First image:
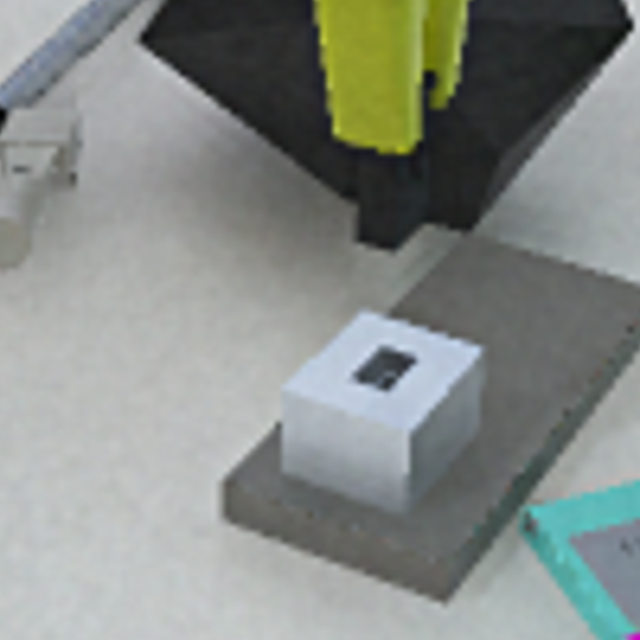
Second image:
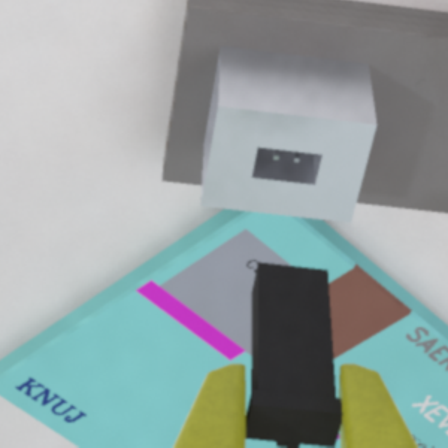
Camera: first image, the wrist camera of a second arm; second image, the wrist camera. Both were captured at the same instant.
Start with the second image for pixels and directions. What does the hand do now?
It's lined up and straight, so guide it straight in.

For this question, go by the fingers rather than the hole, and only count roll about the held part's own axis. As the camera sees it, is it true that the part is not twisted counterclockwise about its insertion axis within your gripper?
Yes

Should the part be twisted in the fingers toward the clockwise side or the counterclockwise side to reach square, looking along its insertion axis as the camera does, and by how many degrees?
the counterclockwise side, 8.6 degrees

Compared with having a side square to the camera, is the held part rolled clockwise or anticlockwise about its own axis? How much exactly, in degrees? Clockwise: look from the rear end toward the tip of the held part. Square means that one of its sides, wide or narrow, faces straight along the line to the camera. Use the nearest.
clockwise, 10.7 degrees

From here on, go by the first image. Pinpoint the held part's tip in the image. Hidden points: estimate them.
(391, 233)

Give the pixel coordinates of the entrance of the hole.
(385, 368)

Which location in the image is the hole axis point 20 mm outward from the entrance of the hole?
(391, 240)

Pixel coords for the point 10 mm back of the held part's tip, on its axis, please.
(394, 165)

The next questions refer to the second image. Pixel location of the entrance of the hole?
(286, 166)

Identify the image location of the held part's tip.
(289, 279)

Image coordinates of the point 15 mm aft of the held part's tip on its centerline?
(292, 377)

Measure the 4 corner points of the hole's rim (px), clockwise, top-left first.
(257, 147), (322, 154), (315, 185), (251, 177)

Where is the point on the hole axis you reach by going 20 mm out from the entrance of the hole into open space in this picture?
(290, 272)

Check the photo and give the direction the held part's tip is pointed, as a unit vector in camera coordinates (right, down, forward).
[0.00, -0.50, 0.86]

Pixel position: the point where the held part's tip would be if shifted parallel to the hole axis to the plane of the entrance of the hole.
(285, 166)

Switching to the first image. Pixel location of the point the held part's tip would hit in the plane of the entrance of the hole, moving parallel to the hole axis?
(385, 369)
